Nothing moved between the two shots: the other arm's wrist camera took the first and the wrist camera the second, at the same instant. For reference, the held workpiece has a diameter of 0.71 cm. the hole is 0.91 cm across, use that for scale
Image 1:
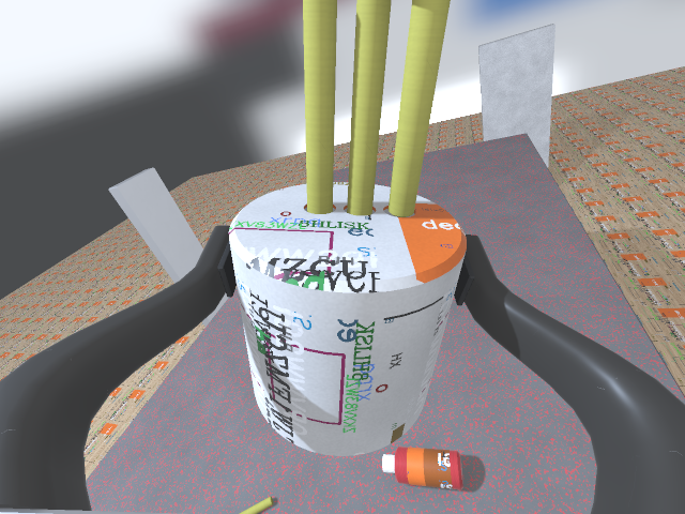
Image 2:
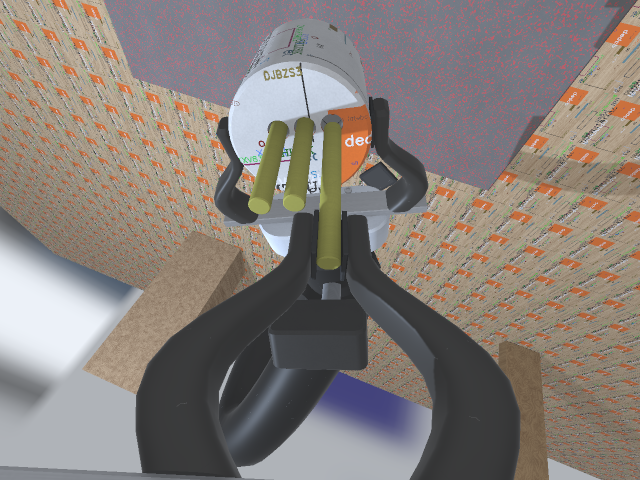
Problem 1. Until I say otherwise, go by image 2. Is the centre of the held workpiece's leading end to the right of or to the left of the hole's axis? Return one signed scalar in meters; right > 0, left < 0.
0.0003
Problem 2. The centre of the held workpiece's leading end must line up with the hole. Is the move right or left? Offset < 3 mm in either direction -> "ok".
ok
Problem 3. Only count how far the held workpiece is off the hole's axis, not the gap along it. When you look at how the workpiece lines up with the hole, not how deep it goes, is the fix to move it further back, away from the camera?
No
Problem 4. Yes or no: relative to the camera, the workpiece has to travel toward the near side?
Yes
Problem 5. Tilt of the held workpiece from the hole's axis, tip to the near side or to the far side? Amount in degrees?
Near side, 6 deg
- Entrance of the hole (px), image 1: (399, 210)
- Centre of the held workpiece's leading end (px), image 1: (400, 211)
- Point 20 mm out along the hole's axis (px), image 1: (409, 135)
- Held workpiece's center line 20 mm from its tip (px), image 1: (411, 137)
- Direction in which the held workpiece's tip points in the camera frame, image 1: [-0.02, 0.80, 0.60]
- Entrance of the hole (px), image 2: (331, 124)
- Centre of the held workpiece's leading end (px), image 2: (332, 129)
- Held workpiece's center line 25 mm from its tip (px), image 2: (331, 170)
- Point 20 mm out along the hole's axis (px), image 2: (331, 152)
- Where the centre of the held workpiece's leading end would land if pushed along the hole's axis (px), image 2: (332, 128)
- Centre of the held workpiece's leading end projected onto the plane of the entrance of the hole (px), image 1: (400, 213)
